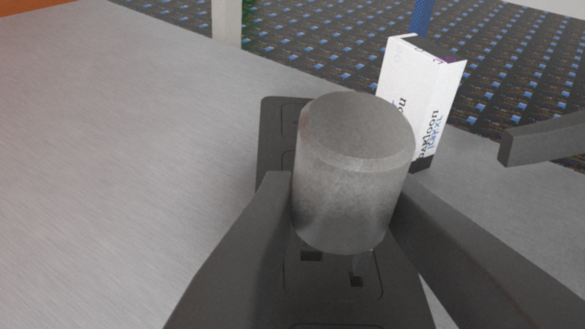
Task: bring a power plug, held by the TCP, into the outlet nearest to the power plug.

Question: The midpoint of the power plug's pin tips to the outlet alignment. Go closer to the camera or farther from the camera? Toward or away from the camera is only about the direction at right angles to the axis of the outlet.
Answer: Farther

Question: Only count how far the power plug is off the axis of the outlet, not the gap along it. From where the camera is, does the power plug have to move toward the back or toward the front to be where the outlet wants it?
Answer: back

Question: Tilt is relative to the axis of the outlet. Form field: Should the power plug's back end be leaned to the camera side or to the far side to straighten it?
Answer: The back end should be leaned 6° to the far side.

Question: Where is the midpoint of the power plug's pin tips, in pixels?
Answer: (330, 244)

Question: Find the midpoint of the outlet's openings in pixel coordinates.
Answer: (329, 256)

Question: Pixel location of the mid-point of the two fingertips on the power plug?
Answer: (337, 195)

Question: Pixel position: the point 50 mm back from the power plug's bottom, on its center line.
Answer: (352, 147)

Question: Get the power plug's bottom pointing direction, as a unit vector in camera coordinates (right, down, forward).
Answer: [-0.08, 0.73, 0.68]

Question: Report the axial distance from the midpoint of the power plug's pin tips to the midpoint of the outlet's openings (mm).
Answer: 12.0 mm

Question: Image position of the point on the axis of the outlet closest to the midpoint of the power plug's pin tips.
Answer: (333, 236)

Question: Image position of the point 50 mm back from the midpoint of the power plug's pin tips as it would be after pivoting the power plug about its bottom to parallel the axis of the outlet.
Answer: (352, 136)

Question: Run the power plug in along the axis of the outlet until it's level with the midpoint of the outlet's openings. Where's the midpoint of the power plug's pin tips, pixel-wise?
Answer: (326, 264)
